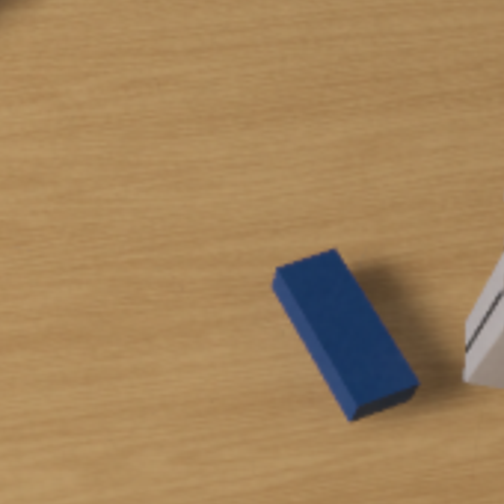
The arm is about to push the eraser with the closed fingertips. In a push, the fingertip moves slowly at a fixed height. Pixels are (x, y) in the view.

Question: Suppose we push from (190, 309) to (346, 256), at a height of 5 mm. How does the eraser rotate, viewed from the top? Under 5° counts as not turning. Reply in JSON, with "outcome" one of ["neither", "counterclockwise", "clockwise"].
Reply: {"outcome": "clockwise"}
